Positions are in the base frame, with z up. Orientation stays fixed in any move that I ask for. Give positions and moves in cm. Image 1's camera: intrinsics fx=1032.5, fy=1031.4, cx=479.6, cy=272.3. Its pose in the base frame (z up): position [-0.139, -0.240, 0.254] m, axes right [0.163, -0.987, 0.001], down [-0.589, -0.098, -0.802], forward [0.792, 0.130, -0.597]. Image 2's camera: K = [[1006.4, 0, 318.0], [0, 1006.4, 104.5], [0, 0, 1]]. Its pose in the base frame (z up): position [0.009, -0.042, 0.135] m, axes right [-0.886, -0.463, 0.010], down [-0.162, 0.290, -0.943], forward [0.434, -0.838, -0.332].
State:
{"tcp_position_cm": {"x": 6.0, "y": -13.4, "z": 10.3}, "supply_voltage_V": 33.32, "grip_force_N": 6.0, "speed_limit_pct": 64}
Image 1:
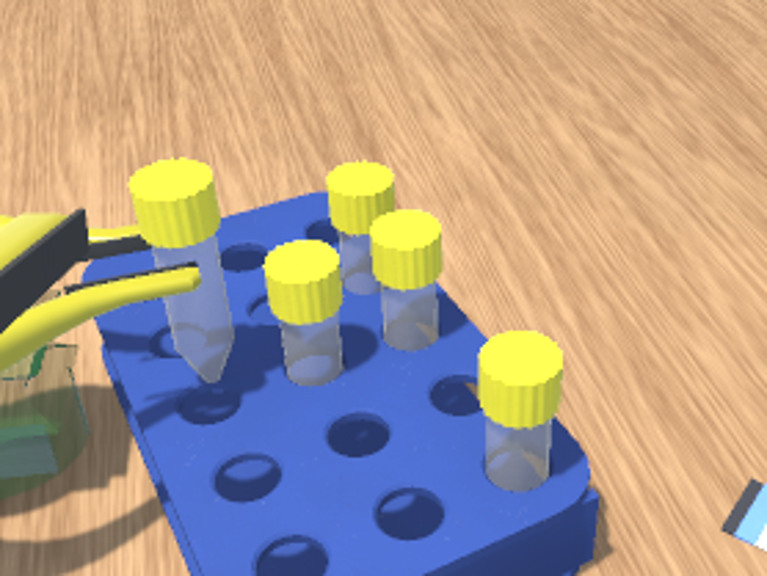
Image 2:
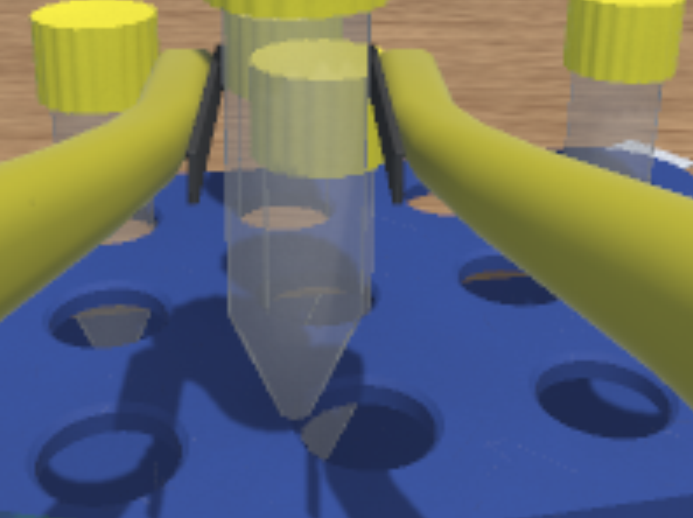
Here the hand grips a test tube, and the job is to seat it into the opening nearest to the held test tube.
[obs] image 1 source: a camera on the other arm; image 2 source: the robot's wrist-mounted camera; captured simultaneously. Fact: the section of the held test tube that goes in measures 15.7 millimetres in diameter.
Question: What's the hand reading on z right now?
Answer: 10.3 cm
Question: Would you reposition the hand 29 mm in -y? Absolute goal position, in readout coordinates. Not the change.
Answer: {"x": 6.0, "y": -16.3, "z": 10.3}
